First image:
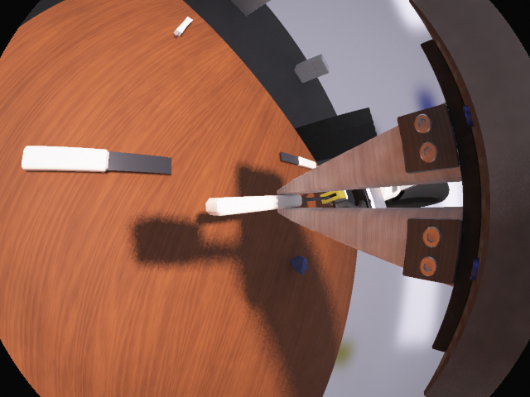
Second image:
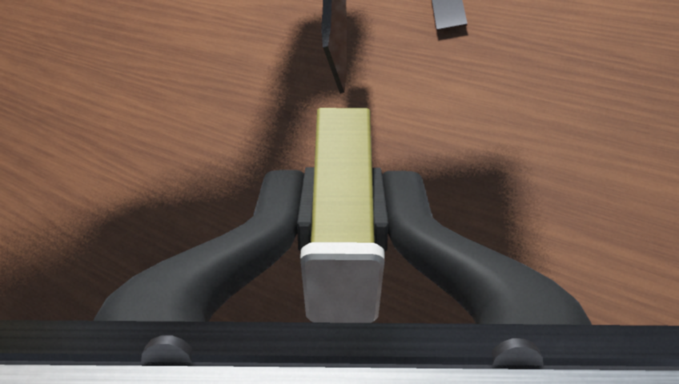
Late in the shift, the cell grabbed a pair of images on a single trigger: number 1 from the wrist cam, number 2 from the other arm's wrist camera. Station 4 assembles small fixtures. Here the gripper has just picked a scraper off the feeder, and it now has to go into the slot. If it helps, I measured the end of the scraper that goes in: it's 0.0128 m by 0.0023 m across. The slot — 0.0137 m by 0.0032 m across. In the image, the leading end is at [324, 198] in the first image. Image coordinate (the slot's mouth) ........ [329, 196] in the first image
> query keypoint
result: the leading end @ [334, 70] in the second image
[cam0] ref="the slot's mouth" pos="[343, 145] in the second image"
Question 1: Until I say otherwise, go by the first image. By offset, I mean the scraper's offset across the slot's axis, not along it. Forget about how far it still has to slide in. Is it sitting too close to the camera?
Yes
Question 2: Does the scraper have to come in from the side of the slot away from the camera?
No
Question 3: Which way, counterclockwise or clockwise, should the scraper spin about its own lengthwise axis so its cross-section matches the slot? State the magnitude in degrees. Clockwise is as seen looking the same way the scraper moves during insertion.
counterclockwise, 17°
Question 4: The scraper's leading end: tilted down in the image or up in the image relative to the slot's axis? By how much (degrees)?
up, 3°
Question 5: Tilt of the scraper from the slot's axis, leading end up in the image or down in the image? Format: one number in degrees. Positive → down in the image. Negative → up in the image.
-3
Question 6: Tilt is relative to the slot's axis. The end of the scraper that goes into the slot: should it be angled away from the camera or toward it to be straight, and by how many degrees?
Away from the camera, 6°
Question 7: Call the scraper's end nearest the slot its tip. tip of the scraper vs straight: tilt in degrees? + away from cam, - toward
-6°
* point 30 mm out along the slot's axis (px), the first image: [320, 195]
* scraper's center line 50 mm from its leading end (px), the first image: [294, 200]
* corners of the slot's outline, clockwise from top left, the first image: [323, 197], [335, 192], [336, 195], [324, 199]
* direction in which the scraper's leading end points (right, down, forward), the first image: [0.69, -0.04, 0.72]
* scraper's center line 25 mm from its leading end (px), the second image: [335, 15]
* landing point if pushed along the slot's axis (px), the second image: [332, 142]
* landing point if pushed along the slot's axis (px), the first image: [331, 198]
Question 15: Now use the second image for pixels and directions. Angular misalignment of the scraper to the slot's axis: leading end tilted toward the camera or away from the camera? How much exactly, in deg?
toward, 7°
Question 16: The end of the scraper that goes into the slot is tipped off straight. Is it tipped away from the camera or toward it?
toward
